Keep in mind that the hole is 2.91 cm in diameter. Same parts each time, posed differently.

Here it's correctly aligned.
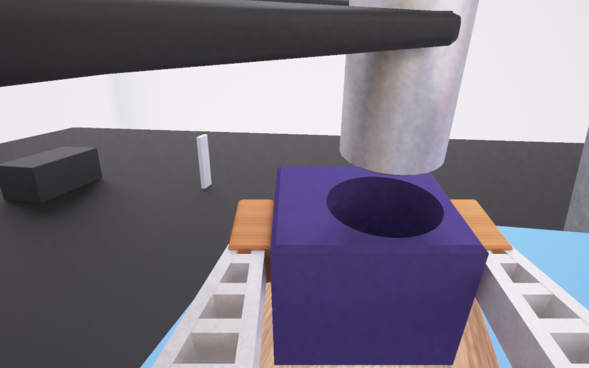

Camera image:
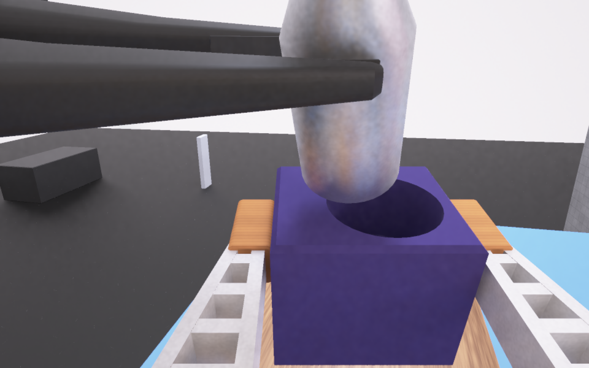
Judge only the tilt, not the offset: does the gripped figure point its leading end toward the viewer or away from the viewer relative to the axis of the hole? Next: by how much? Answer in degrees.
away, 21°
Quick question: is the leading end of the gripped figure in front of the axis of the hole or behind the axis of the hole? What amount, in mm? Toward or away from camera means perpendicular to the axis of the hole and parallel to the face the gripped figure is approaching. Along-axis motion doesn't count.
behind, 1 mm
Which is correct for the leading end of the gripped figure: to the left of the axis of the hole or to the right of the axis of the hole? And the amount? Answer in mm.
left, 9 mm
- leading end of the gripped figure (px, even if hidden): (349,166)
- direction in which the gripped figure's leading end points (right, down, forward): [0.13, 0.66, 0.74]

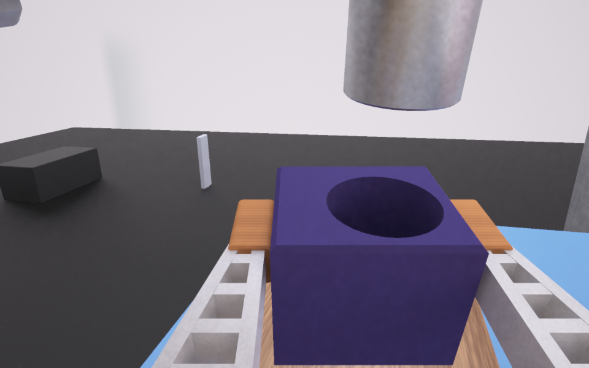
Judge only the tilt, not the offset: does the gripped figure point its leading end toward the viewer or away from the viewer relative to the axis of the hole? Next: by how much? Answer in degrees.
0°
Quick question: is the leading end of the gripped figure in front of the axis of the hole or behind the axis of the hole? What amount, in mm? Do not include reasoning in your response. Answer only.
in front, 2 mm
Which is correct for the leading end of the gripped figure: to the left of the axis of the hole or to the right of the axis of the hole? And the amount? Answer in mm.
0 mm
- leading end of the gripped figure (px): (399,94)
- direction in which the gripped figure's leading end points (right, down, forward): [0.00, 0.88, 0.48]

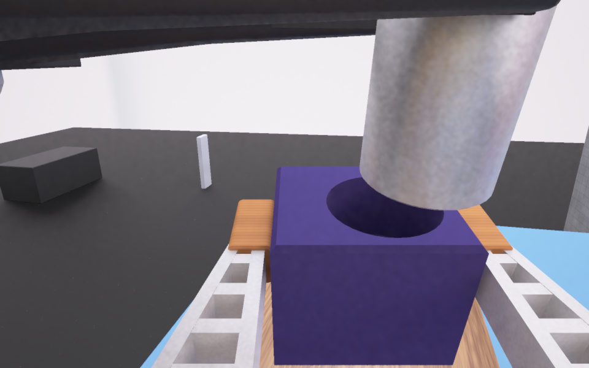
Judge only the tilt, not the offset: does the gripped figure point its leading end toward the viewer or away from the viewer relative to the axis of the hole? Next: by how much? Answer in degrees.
away, 1°
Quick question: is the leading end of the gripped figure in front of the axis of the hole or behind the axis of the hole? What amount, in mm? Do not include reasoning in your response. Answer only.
in front, 16 mm
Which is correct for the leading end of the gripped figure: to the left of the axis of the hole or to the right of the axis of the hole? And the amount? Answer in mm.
right, 7 mm
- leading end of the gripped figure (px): (423,175)
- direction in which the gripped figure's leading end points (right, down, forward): [-0.02, 0.86, 0.50]

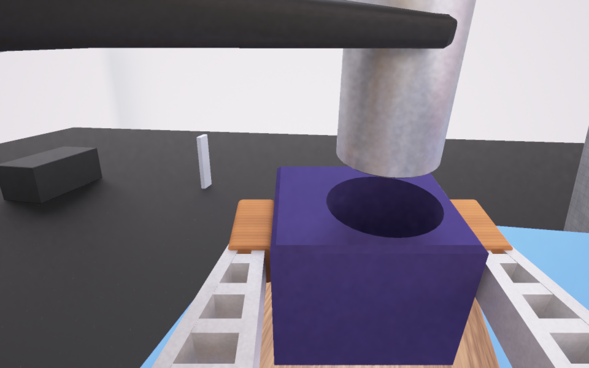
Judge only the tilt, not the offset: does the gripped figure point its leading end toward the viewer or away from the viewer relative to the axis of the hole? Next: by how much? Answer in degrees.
away, 1°
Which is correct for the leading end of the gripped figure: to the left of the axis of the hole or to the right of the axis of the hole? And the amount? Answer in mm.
left, 1 mm
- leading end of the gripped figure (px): (386,155)
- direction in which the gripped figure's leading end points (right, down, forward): [0.00, 0.87, 0.49]

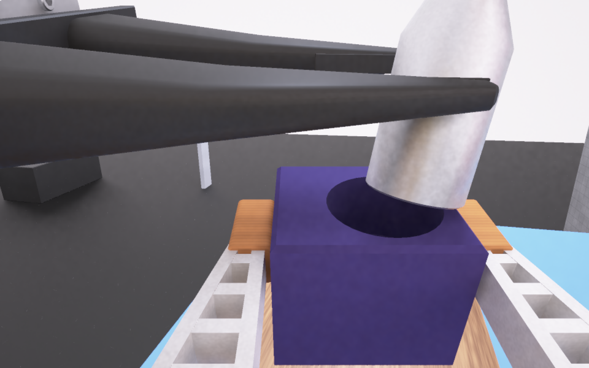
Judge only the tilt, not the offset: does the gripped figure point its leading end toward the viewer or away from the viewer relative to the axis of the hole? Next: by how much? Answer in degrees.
toward, 16°
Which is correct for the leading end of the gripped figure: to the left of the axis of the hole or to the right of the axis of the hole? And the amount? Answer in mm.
right, 7 mm
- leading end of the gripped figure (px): (412,192)
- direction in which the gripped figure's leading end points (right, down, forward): [-0.18, 0.95, 0.25]
